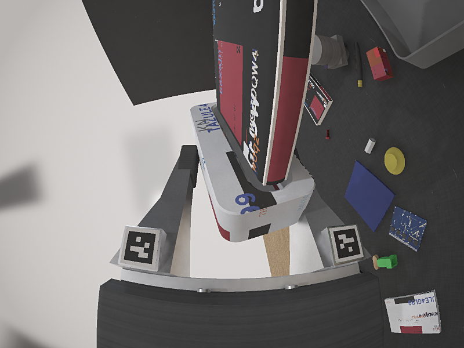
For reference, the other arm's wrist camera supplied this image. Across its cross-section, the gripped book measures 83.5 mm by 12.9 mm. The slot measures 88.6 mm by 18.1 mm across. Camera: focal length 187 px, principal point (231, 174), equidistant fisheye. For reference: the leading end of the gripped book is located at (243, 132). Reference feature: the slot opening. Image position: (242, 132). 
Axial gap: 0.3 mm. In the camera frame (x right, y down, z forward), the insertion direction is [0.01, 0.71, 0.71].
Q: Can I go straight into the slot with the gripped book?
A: Yes. It's lined up and straight, so guide it straight in.

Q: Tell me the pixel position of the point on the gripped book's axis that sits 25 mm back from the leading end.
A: (243, 91)

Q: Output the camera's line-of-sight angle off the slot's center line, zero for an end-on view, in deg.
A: 58

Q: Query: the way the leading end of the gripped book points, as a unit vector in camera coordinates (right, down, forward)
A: [0.01, 0.71, 0.70]

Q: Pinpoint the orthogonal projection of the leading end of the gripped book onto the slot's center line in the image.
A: (242, 131)

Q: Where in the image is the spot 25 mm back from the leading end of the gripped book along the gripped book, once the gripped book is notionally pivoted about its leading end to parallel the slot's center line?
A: (243, 91)

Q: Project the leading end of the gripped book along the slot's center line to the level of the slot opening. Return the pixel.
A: (243, 132)
